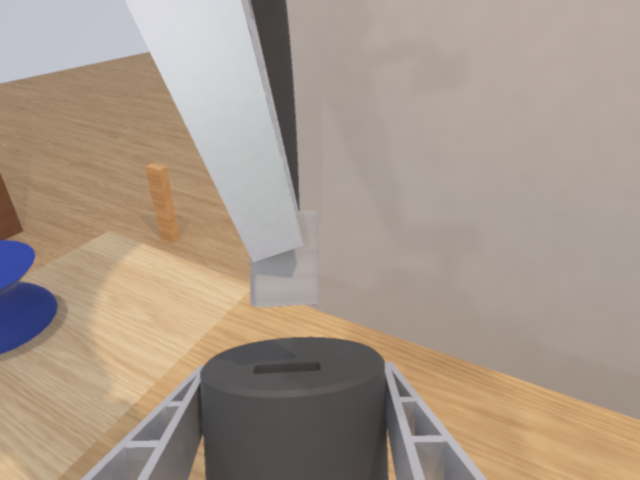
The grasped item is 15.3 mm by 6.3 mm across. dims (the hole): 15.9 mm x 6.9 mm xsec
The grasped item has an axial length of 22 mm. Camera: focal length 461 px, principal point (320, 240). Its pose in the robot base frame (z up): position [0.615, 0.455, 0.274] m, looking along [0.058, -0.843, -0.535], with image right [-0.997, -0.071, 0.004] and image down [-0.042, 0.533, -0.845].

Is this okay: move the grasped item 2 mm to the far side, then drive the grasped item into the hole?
No. Swing the grasped item's tail end 2° left, pivoting on its leading end. Twist it 17° clockwise, as seen from its tail end. Then make that move, and guide it straight in.

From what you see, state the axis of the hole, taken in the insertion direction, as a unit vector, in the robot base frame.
[-0.08, 0.50, -0.87]

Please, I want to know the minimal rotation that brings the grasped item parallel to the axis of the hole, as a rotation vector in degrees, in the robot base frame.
[-2, 2, 1]

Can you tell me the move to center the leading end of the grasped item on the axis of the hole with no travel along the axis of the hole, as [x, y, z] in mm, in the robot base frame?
[0.3, -1.6, -1.0]

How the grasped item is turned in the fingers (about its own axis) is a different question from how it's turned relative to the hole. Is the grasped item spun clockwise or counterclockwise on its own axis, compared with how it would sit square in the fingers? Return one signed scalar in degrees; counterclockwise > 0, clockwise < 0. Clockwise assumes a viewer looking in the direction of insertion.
20

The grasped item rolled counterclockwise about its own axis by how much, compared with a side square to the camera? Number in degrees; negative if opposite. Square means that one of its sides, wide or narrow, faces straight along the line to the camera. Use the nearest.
15

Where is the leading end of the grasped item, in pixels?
(284, 303)

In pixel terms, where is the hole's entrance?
(287, 367)

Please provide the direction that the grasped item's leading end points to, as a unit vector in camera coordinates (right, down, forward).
[0.00, 1.00, 0.02]

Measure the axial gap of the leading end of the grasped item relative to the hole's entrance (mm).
16 mm

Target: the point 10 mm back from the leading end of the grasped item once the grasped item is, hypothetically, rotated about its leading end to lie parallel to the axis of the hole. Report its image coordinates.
(282, 261)

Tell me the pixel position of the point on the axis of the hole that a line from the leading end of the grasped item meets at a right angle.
(284, 302)

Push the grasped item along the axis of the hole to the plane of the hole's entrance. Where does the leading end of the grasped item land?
(287, 370)
